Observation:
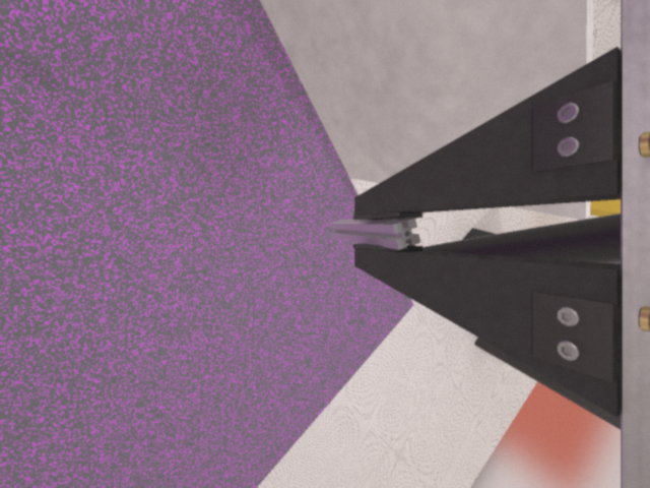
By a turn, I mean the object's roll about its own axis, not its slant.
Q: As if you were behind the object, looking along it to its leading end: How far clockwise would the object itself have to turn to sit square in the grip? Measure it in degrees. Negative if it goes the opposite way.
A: +15
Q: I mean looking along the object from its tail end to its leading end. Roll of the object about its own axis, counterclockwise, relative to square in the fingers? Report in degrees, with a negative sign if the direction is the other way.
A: +15
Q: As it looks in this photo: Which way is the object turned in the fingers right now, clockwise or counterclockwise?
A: counterclockwise
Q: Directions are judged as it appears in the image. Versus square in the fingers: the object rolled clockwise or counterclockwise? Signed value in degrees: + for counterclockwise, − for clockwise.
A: +15
